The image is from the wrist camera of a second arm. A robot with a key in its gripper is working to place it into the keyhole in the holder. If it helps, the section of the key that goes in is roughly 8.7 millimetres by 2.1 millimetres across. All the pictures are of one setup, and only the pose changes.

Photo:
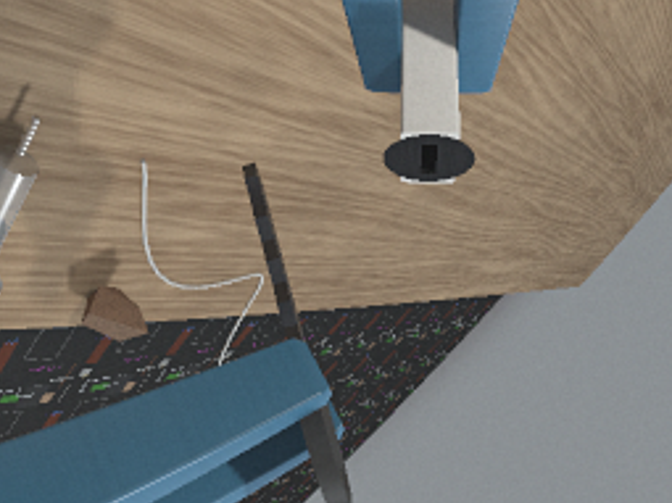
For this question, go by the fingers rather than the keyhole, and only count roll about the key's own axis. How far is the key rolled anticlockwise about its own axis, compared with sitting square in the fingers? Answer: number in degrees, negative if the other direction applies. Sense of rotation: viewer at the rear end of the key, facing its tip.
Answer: 2
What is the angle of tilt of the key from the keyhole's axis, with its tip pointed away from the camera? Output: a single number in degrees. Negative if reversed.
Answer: -10
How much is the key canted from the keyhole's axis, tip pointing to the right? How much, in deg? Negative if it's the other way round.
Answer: -19
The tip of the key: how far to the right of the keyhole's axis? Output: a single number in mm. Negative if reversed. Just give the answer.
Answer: -28
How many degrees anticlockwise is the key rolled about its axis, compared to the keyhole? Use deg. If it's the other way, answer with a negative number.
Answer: 0
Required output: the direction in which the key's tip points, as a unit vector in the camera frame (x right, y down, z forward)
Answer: [-0.26, -0.93, 0.26]

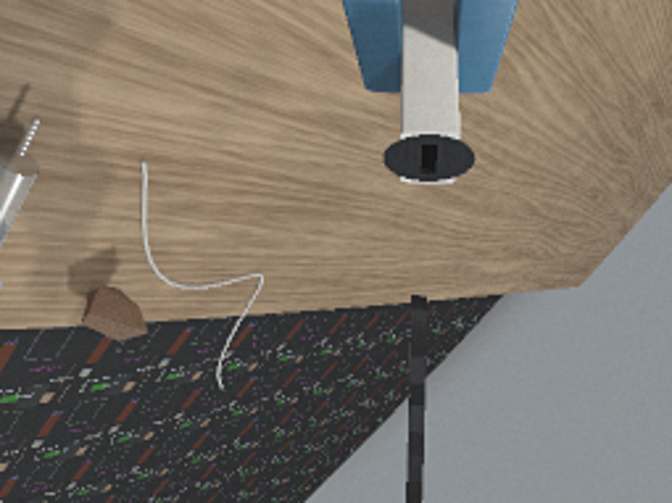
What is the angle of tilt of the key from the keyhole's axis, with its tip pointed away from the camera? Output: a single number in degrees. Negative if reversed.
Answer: 0
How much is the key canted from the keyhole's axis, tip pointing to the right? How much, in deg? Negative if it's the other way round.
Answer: 0
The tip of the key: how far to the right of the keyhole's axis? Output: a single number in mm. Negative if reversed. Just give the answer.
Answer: -1
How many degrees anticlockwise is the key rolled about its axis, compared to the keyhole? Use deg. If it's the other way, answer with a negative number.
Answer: 0
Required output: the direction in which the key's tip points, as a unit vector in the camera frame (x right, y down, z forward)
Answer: [0.06, -0.90, 0.43]

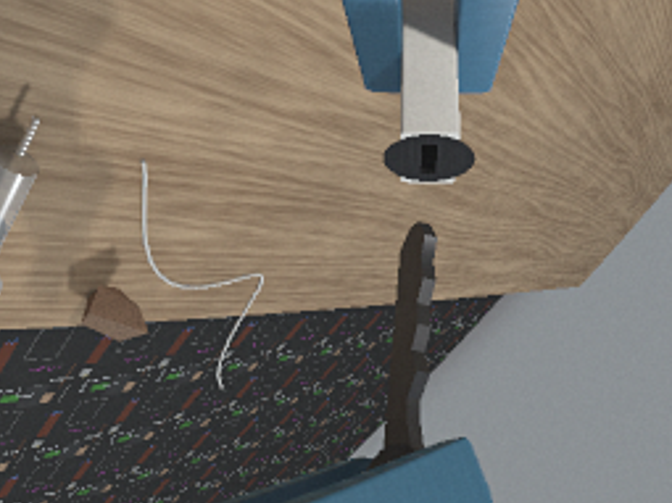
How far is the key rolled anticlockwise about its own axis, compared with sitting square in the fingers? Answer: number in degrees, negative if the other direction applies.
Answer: 0
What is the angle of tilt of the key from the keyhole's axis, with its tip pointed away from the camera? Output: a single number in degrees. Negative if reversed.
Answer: -1
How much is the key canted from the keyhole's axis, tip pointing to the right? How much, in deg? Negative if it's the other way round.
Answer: 3
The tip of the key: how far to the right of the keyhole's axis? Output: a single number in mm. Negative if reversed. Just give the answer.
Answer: -1
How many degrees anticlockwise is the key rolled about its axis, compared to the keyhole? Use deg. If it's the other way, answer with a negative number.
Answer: -28
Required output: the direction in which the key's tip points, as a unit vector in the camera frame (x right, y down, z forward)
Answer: [0.11, -0.90, 0.41]

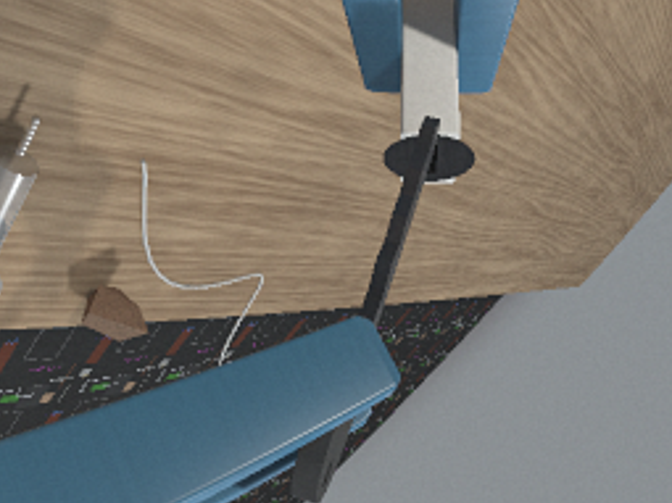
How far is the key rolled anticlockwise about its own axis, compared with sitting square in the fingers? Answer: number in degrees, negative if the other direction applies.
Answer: 7
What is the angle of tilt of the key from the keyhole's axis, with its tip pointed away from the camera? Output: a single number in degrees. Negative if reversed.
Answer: -3
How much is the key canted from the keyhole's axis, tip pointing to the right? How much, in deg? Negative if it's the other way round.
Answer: 16
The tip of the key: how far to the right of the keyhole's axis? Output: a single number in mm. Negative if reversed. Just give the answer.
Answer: 1
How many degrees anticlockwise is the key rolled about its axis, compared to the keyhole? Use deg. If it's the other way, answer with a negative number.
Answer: -2
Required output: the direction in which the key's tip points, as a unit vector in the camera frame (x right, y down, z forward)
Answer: [0.33, -0.89, 0.32]

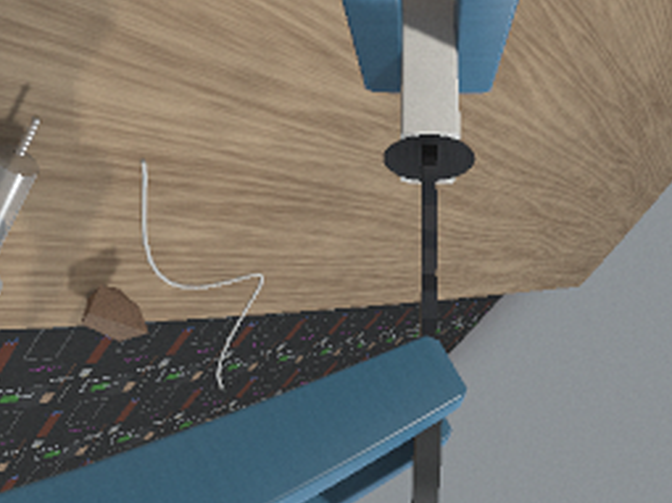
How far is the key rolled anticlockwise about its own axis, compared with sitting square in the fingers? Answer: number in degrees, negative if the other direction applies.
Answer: 0
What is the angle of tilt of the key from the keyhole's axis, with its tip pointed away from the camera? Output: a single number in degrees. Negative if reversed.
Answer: 0
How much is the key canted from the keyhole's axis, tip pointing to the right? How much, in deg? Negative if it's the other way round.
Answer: 0
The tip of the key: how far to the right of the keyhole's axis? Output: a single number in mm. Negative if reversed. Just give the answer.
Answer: 0
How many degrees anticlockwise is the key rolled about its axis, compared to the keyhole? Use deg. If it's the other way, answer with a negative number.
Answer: 0
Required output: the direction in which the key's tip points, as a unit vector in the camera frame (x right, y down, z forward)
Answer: [0.06, -0.90, 0.43]

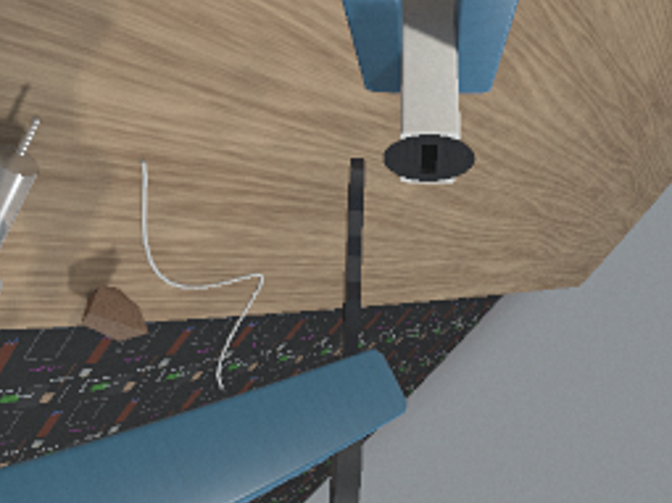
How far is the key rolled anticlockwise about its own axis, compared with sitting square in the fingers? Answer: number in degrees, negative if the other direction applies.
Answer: 10
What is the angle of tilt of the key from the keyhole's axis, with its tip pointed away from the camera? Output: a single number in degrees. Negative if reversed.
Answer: -5
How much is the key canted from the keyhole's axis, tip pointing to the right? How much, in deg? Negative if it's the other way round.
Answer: 0
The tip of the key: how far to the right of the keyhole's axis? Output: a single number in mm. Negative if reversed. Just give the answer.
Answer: -11
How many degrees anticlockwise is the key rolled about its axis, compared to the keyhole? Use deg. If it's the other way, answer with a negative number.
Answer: -7
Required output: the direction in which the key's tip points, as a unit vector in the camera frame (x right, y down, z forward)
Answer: [0.05, -0.94, 0.35]

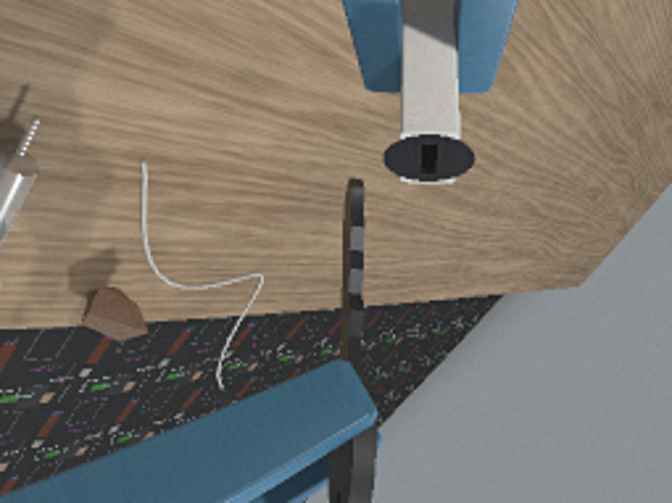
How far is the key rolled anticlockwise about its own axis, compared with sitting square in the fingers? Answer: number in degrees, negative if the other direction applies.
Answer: -14
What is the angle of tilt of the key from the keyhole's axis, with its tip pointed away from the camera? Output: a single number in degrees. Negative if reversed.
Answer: -1
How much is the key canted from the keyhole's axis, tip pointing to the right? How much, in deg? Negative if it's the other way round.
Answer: -2
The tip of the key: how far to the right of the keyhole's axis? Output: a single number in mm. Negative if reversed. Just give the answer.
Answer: -12
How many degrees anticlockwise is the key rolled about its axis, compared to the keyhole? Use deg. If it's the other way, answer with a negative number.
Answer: -14
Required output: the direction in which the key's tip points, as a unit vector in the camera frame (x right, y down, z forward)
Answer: [0.03, -0.91, 0.41]

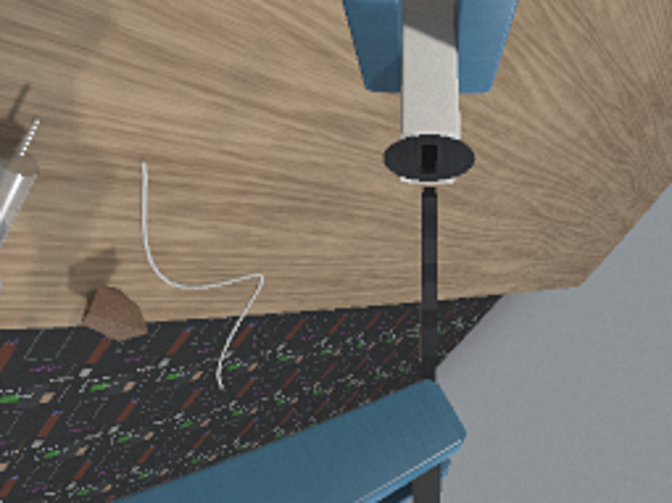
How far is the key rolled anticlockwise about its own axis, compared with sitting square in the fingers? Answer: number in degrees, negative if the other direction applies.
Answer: 0
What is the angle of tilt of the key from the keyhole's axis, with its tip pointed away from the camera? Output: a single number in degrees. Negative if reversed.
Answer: 0
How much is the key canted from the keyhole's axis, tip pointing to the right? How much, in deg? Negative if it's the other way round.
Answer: 0
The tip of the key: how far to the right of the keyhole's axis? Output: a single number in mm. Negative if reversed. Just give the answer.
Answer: 0
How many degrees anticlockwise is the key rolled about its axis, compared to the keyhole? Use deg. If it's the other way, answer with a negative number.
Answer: 0
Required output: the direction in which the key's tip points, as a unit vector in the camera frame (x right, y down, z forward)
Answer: [0.06, -0.90, 0.43]
